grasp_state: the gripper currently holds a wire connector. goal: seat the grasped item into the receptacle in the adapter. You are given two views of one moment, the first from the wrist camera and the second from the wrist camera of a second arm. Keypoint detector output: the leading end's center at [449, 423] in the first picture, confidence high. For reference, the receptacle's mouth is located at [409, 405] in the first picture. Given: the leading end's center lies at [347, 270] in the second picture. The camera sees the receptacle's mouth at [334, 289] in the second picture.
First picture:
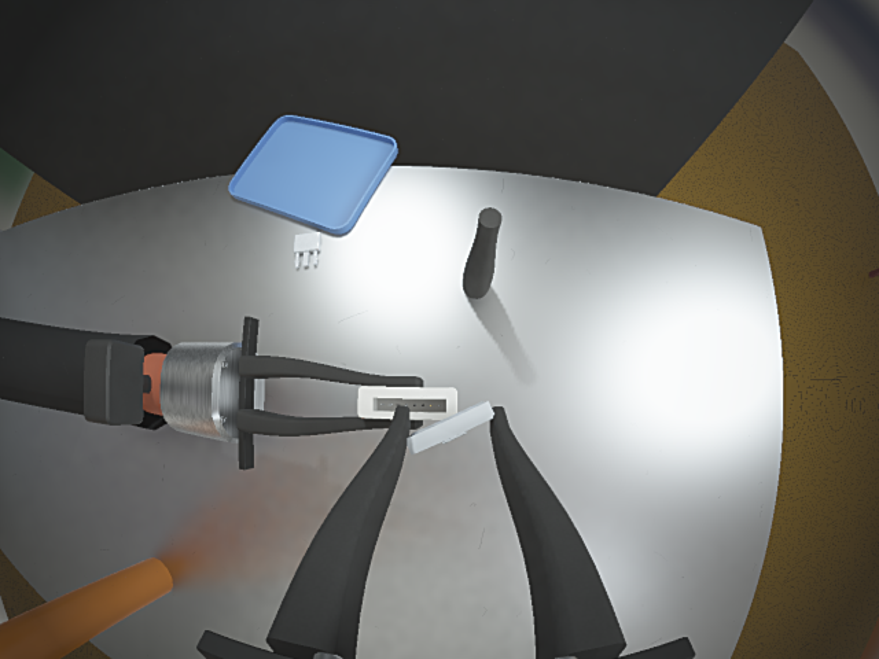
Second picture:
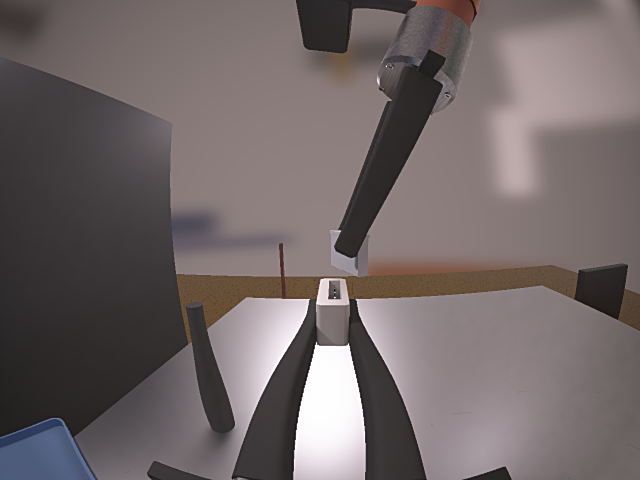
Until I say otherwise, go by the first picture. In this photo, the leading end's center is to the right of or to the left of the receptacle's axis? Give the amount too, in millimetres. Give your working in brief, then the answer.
Leading end at [449, 423], receptacle at [409, 405]
Gap along the axis ≈ 6.4 mm
Pushed straight in, it lands at [450, 422]
Its miss has a component of 40.8 px to the right
Scale that way ≈ 2.02 px/mm
Offset = 40.8 / 2.02 = 20.2 mm
Answer: 20.2 mm right
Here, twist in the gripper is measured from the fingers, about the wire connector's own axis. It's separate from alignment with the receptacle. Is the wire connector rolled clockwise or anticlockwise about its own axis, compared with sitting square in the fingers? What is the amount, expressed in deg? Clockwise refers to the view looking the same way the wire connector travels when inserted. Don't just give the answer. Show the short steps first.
Across its leading end, its midline runs from [415, 439] to [484, 407]
Square in the fingers, that would run from [411, 423] to [488, 423]
So it's rolled about 25° anticlockwise
Answer: 25° anticlockwise
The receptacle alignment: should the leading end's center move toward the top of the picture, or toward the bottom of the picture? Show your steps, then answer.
Leading end at [449, 423], receptacle at [409, 405]
Gap along the axis ≈ 6.4 mm
Pushed straight in, it lands at [450, 422]
Its miss has a component of 17.1 px toward the bottom of the picture
Scale that way ≈ 2.0 px/mm
Offset = 17.1 / 2.0 = 8.6 mm
Answer: Up
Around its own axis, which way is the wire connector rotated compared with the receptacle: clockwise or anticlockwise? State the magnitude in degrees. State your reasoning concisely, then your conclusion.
Across its leading end, its midline runs from [415, 439] to [484, 407]
Matched to the receptacle, that would run from [411, 423] to [488, 423]
So it's rolled about 25° anticlockwise
Answer: 25° anticlockwise
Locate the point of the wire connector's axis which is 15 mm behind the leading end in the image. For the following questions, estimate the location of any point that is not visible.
[449, 426]
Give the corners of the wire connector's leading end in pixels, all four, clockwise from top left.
[412, 433], [481, 401], [487, 413], [418, 445]
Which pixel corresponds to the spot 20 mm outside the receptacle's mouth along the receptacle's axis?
[404, 407]
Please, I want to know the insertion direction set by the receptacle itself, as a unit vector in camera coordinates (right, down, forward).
[0.03, 0.18, 0.98]
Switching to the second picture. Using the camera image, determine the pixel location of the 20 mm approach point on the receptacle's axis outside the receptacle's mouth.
[335, 254]
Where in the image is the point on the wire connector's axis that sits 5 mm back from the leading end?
[347, 262]
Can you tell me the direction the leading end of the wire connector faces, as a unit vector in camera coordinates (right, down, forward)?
[0.01, 0.99, 0.11]
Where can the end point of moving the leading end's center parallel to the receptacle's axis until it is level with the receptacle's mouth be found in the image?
[347, 279]
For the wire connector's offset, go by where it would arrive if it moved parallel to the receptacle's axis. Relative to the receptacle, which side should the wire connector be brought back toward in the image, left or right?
Left
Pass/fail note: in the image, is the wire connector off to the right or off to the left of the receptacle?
Off to the right
